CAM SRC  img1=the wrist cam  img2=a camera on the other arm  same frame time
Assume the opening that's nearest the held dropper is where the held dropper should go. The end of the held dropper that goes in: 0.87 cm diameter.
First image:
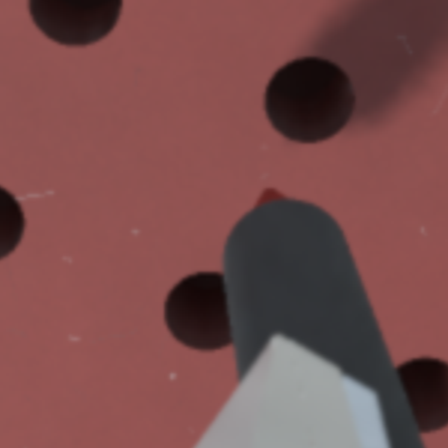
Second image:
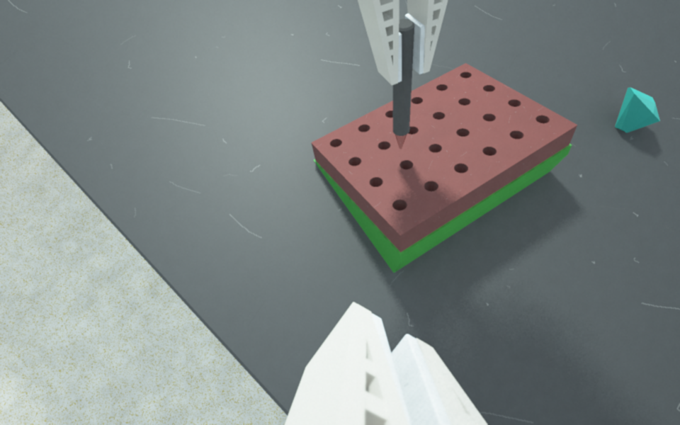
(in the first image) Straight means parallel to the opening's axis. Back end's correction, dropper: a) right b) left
b
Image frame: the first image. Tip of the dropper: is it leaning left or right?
Left.
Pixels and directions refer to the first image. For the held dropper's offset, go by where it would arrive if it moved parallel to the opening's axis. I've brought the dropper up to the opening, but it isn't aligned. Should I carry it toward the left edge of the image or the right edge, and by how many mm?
The right edge, 6 mm
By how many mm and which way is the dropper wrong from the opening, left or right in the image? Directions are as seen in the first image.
6 mm left
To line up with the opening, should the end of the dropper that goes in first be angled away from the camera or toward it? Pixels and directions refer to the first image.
toward
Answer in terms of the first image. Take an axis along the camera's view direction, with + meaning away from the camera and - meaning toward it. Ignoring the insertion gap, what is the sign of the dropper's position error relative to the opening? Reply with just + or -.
+
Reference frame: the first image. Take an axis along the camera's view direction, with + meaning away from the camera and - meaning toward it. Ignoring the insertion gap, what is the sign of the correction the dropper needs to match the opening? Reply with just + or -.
-
